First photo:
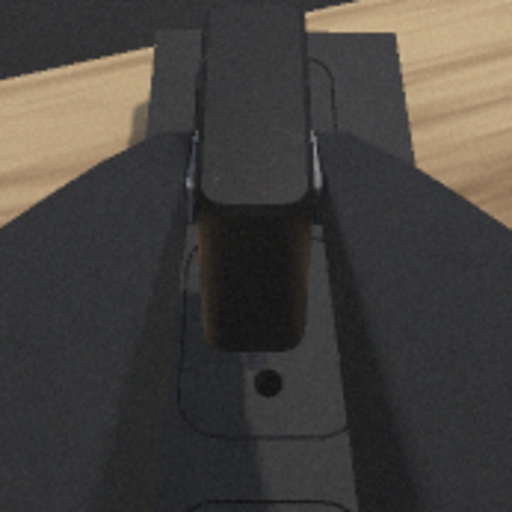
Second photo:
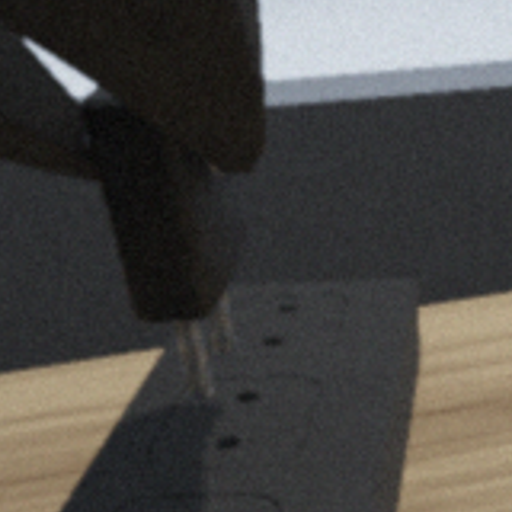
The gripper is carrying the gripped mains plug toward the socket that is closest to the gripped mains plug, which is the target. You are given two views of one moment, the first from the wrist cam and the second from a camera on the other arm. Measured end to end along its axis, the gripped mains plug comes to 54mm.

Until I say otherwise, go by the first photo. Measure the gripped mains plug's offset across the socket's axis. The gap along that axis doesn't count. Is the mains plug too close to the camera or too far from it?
Too close
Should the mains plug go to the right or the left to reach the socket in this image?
The right
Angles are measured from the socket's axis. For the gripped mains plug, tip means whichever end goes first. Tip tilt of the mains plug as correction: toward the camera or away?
As correction, the tip should be tilted 1.6° toward the camera.
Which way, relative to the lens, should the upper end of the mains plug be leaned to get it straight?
Away from the lens
